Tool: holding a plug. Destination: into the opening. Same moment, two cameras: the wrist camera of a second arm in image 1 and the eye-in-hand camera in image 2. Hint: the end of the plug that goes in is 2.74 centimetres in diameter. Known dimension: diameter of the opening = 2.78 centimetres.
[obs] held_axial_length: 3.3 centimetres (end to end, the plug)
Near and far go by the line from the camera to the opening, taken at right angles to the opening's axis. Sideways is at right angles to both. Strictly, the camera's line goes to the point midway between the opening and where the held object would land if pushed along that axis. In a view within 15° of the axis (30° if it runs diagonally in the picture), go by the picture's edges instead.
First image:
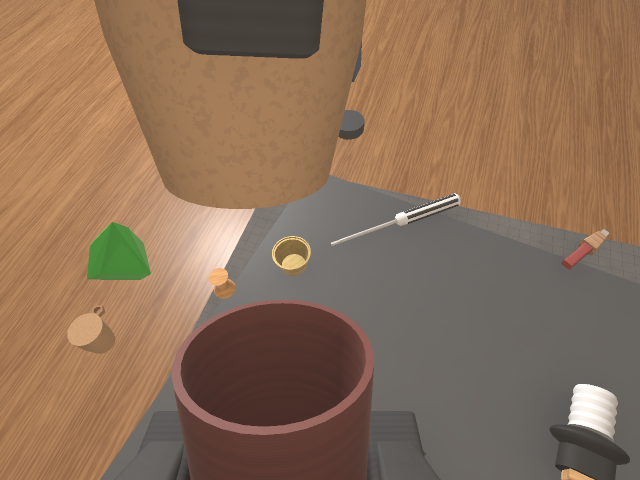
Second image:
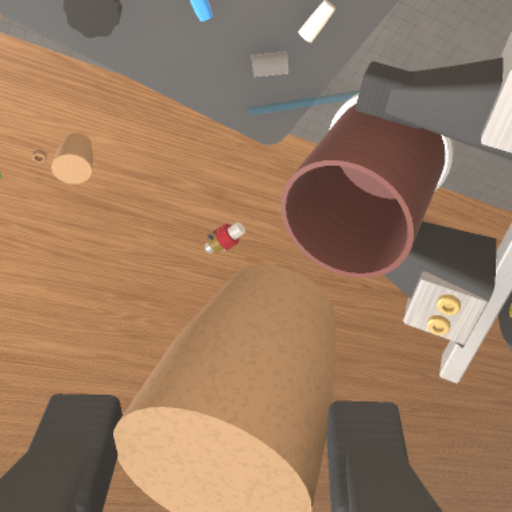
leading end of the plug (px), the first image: x=248, y=171
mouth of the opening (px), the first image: x=275, y=352
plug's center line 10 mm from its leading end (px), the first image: x=242, y=93
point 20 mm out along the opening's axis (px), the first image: x=268, y=233
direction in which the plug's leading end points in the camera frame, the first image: [-0.03, 0.85, 0.52]
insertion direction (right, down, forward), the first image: [0.00, 0.91, 0.41]
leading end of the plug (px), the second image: x=279, y=310
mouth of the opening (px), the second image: x=344, y=222
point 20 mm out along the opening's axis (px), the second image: x=309, y=279
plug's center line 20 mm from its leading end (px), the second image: x=241, y=400
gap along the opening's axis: 27.8 mm
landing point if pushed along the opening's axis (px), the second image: x=331, y=226
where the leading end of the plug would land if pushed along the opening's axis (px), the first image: x=260, y=342

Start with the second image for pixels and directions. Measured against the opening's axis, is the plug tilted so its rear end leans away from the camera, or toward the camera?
toward

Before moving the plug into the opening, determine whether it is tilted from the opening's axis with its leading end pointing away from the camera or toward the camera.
away

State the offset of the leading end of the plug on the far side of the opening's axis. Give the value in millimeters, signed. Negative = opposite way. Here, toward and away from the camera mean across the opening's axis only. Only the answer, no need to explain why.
3.0

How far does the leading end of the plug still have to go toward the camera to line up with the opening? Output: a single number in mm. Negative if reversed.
3.0

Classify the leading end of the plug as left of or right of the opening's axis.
left

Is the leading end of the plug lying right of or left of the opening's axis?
left

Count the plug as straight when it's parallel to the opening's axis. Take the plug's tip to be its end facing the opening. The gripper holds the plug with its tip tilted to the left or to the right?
The tip is tilted to the left.

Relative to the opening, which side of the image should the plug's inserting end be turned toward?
Right

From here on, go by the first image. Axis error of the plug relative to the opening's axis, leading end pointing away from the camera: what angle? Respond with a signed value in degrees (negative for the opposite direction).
8

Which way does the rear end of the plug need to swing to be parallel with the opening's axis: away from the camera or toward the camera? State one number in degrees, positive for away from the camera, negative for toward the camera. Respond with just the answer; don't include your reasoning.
8
